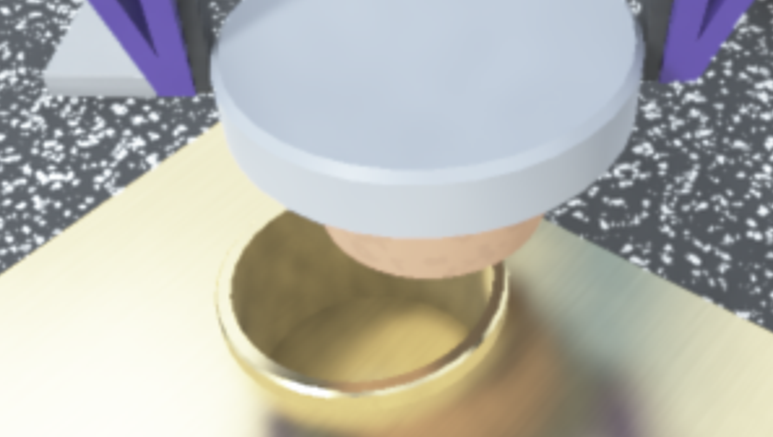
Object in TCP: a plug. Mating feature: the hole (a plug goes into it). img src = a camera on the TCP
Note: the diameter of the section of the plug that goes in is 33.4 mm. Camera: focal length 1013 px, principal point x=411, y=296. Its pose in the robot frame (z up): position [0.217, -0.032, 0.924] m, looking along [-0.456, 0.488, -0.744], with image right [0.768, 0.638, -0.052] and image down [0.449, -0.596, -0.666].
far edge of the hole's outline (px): x=356, y=188
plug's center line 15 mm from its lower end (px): x=428, y=98
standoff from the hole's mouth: 8.4 mm
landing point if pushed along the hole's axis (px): x=435, y=243
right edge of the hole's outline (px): x=491, y=264

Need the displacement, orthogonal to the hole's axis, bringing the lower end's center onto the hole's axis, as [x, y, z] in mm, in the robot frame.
[-3.9, -10.3, 0.0]

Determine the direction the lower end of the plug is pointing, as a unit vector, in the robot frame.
[0.00, 0.00, -1.00]
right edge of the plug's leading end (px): x=544, y=185

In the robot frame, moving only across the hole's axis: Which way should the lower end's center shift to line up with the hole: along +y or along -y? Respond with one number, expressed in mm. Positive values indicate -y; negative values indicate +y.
10.3
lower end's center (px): x=432, y=195
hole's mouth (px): x=360, y=276
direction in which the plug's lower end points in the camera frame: [0.05, 0.67, 0.74]
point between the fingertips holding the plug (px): x=426, y=76
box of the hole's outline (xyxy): [230, 187, 492, 381]

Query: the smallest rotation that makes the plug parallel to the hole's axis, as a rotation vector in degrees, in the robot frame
[0, 0, 0]

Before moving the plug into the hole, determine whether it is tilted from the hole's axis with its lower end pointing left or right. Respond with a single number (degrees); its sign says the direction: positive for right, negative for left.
0
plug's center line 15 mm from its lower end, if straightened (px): x=428, y=98

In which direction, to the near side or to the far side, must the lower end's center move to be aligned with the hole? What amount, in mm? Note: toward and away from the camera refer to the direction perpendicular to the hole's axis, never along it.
near side, 4.8 mm

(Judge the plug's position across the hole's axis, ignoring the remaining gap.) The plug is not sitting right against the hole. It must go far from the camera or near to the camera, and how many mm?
Near to the camera, by 4.8 mm.
